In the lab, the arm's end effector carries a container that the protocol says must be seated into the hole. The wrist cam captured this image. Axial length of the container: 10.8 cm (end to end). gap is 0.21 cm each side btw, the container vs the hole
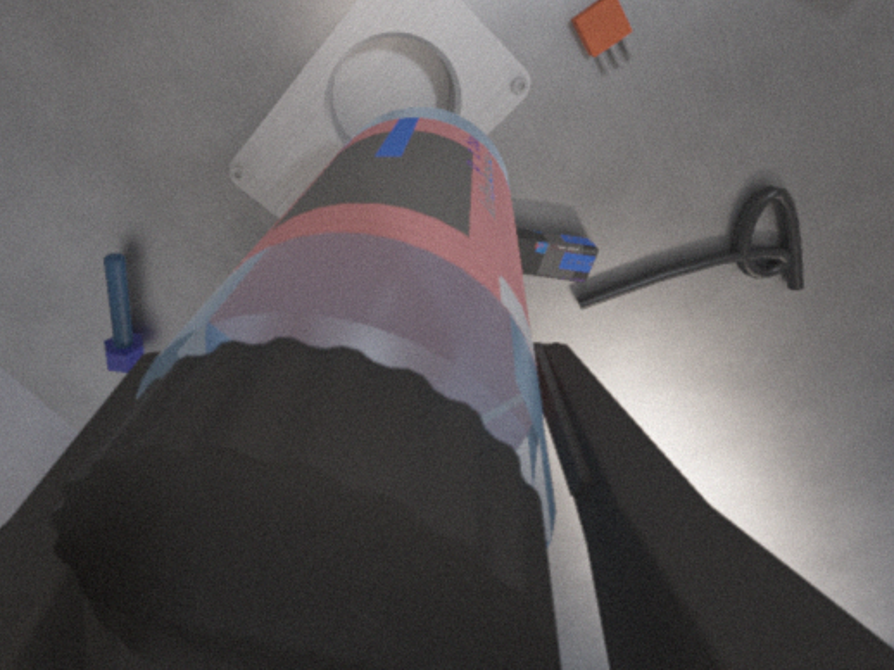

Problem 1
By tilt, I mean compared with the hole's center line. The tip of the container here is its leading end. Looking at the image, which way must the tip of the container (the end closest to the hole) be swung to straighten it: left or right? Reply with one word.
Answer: left
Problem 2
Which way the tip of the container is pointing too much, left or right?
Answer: It points too much to the right.
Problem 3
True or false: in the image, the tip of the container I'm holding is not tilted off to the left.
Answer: True
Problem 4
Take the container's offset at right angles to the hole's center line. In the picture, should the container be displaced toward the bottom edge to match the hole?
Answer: No
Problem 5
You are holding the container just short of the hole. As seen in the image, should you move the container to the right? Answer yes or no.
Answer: No
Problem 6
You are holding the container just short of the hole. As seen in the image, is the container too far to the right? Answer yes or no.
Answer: Yes
